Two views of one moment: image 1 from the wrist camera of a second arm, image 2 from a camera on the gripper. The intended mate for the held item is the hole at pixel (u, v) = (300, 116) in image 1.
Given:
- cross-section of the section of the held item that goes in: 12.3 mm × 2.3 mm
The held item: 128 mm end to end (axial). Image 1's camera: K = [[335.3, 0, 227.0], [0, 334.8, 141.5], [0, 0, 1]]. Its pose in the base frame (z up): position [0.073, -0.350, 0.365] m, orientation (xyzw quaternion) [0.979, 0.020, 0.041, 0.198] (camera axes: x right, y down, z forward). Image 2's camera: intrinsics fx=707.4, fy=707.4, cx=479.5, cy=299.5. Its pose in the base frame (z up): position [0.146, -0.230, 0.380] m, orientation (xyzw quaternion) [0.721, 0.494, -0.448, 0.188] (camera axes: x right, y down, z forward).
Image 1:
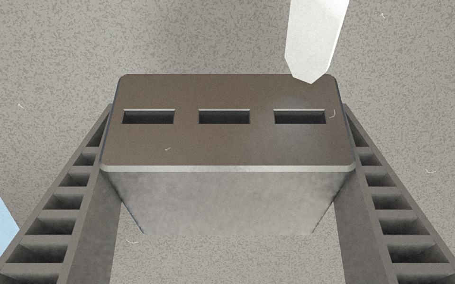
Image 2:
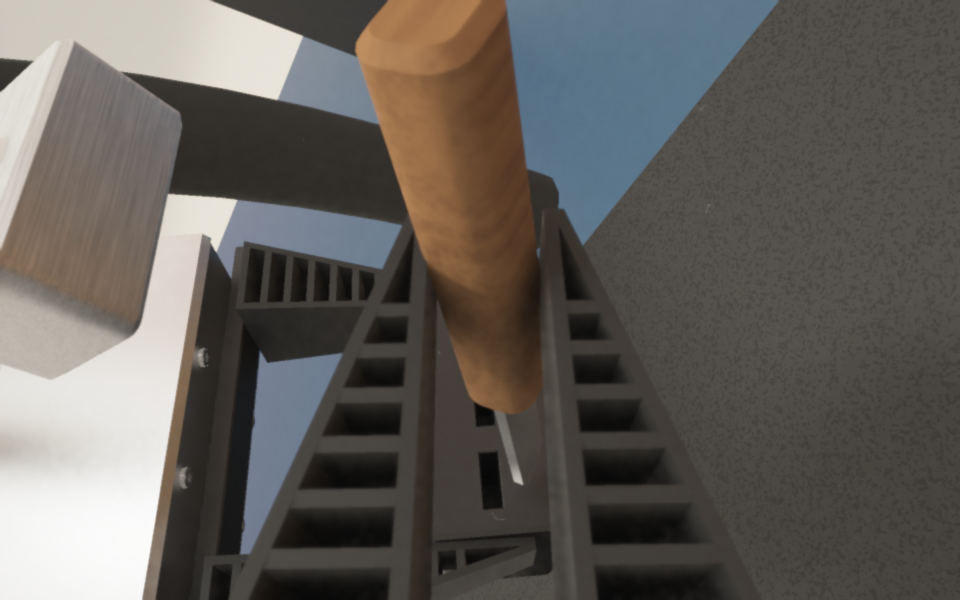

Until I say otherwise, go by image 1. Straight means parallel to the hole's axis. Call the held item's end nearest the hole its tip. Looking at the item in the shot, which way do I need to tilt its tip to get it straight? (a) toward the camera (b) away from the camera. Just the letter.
a

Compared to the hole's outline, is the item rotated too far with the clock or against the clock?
with

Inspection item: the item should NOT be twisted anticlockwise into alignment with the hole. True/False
False

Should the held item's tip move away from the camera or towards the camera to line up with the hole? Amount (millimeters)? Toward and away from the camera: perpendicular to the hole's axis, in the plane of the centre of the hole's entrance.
Towards, 10 mm

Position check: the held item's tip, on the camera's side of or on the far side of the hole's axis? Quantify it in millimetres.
Far side, 10 mm

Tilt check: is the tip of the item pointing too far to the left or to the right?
right

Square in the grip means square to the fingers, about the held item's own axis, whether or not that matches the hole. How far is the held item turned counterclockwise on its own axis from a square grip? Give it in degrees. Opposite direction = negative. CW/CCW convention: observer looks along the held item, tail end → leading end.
-26
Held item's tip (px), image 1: (302,78)
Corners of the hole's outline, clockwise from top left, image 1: (274,109), (324,109), (326,123), (275,123)
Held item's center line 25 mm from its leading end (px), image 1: (316,13)
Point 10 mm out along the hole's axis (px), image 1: (306,93)
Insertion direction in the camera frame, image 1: [0.00, 0.55, 0.84]
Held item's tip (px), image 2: (531,473)
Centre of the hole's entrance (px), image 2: (491,479)
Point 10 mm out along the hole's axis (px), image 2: (490,466)
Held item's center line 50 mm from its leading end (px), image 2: (509,373)
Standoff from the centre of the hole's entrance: 5 mm
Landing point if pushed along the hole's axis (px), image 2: (530,480)
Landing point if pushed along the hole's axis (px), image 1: (299,90)
